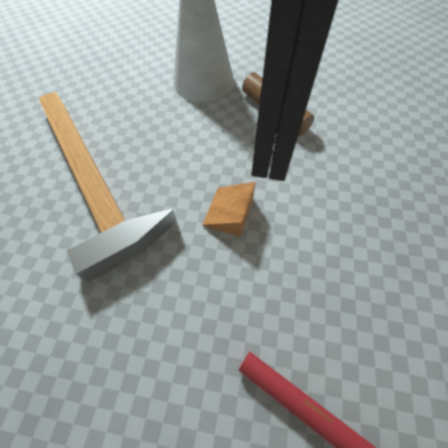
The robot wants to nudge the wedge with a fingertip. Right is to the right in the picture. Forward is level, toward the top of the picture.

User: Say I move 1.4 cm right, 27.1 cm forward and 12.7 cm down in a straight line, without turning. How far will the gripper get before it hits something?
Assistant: All the way
